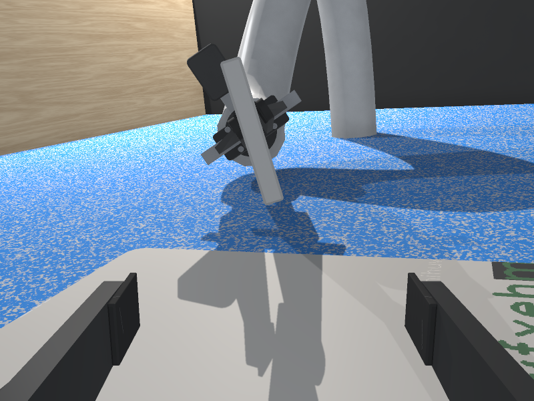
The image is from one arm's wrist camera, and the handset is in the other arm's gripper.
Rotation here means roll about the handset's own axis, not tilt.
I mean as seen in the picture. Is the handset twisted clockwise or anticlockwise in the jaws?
clockwise
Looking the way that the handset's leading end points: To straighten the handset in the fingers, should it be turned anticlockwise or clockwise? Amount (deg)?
17° clockwise
